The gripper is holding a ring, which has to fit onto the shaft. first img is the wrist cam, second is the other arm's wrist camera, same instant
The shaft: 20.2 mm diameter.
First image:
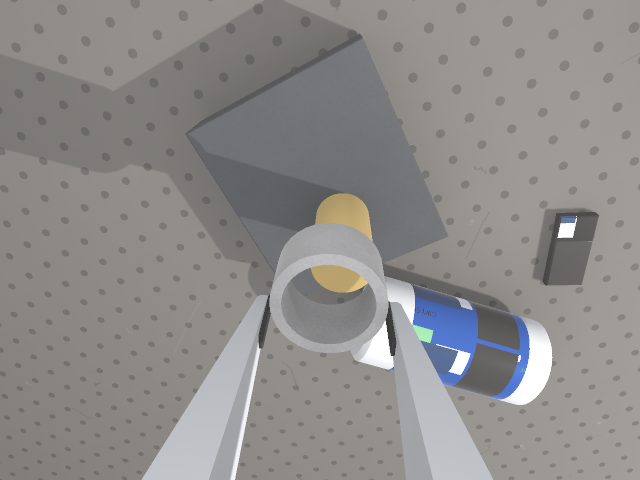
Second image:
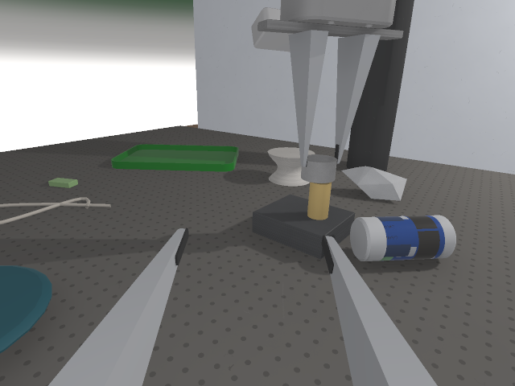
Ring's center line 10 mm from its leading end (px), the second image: (318, 168)
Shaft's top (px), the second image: (320, 181)
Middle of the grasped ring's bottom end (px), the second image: (317, 178)
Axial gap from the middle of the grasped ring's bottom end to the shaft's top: 3.3 mm

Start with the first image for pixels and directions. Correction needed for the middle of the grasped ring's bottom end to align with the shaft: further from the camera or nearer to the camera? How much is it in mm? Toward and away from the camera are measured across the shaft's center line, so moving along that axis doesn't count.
0.3 mm further
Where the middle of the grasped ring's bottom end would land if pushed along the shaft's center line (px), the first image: (330, 264)
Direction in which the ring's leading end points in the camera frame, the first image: [0.04, -0.44, 0.90]
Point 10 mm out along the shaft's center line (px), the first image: (343, 282)
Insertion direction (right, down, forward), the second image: [-0.02, 0.94, 0.35]
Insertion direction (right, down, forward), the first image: [0.04, -0.45, 0.89]
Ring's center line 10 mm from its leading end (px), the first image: (329, 287)

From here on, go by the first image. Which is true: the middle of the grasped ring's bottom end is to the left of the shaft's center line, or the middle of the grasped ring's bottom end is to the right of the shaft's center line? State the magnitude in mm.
3.9 mm left

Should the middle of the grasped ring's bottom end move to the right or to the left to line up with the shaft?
Right
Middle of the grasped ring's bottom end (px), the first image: (330, 269)
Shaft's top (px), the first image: (342, 265)
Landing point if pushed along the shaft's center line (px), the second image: (317, 181)
